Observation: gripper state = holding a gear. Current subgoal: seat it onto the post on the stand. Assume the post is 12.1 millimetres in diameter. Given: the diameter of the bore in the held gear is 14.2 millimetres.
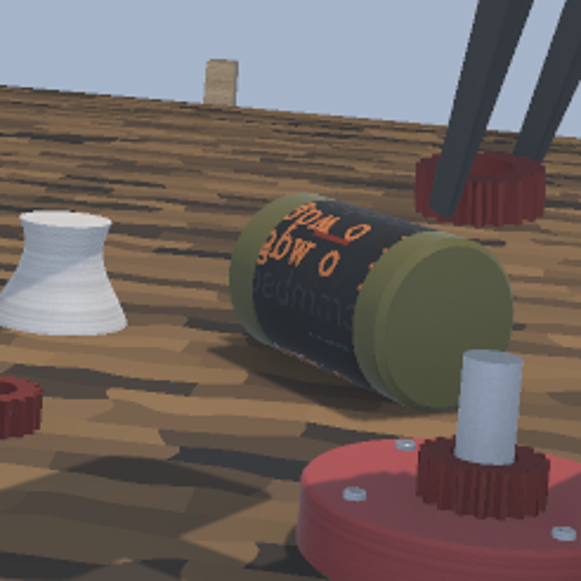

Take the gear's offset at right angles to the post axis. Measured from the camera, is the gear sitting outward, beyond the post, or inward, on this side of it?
Outward
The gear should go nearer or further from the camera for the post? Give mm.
Nearer, 6.9 mm.
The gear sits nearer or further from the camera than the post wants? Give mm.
Further, 6.9 mm.
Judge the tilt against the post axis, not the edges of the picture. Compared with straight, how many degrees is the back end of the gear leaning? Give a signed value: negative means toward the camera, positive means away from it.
-8°
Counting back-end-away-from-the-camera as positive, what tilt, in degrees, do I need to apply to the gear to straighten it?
8 degrees
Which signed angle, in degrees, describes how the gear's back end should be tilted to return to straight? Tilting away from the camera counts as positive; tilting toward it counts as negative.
+8°
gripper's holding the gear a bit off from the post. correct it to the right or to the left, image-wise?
to the right
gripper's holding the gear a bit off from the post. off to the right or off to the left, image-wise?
to the left
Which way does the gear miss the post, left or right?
left
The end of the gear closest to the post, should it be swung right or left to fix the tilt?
It should be swung left.
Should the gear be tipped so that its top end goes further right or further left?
right
